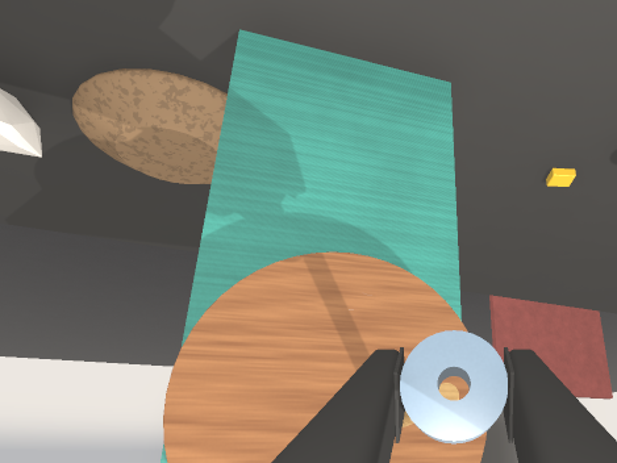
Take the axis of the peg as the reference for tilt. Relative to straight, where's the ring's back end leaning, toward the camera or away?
It's leaning toward the camera.
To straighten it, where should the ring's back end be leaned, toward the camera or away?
It should be leaned away from the camera.
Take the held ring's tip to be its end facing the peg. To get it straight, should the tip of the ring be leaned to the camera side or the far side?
Lean it 21° to the camera side.
